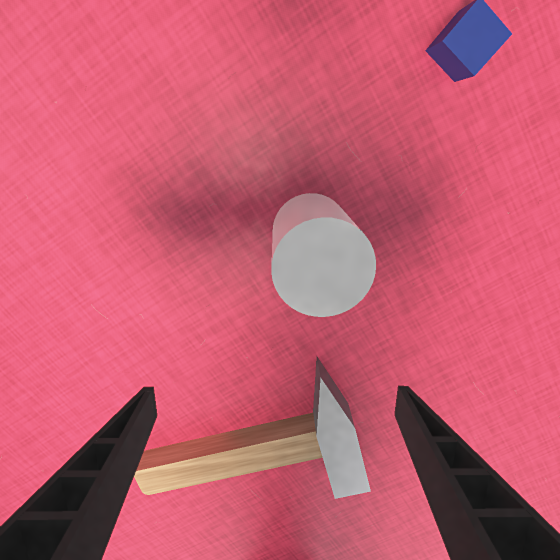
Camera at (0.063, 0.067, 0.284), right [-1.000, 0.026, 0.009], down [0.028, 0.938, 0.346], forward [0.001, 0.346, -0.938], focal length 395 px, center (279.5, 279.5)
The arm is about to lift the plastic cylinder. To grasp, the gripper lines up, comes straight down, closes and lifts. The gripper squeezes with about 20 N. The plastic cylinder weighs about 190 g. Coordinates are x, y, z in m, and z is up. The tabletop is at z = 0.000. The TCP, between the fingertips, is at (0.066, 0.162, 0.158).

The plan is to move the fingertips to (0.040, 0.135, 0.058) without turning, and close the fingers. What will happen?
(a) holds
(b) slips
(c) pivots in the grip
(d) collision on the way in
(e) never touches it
a

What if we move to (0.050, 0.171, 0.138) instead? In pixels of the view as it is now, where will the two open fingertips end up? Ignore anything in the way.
(208, 387) and (417, 386)

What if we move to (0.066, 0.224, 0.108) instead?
(196, 434) and (361, 434)
